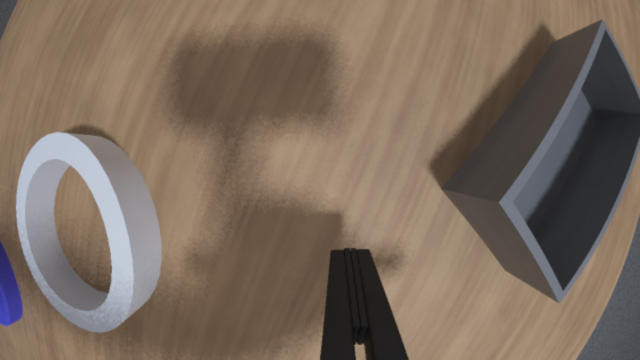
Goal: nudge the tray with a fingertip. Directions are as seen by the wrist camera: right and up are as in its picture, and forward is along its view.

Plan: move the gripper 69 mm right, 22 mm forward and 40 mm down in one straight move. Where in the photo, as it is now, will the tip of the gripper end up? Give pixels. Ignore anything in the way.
(479, 313)

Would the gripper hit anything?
No.
